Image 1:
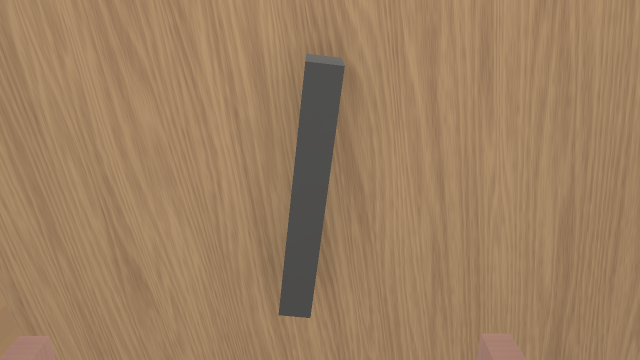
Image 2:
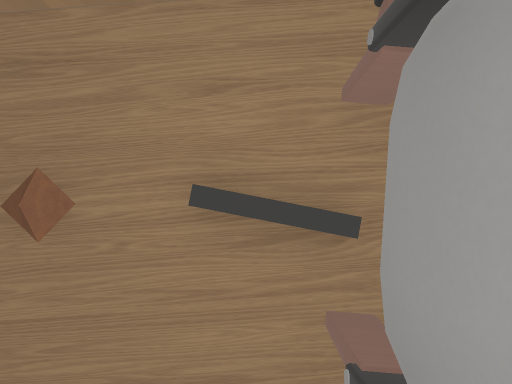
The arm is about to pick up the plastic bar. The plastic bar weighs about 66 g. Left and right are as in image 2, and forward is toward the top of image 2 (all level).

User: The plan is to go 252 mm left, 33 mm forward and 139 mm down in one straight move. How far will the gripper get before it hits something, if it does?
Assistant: All the way
